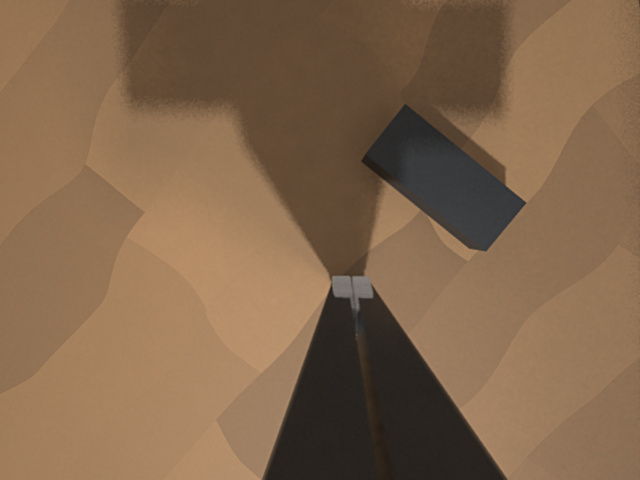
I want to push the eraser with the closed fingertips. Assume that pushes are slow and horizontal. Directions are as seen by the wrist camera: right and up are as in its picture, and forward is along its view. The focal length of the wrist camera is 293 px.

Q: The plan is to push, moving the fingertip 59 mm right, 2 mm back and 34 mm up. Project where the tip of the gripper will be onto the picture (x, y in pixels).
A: (524, 189)

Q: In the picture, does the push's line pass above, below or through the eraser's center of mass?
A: Below it

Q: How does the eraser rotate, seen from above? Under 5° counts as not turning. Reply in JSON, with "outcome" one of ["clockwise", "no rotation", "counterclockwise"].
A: {"outcome": "counterclockwise"}

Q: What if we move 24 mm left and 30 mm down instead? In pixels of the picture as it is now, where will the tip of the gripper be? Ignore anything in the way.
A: (281, 375)

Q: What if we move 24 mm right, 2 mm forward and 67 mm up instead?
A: (418, 97)

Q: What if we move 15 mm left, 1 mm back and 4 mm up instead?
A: (305, 276)

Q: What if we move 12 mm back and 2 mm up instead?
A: (354, 288)

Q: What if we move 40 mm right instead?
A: (466, 287)

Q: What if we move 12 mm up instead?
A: (349, 254)

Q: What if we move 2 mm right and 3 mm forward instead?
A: (356, 286)

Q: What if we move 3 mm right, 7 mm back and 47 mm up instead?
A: (360, 146)
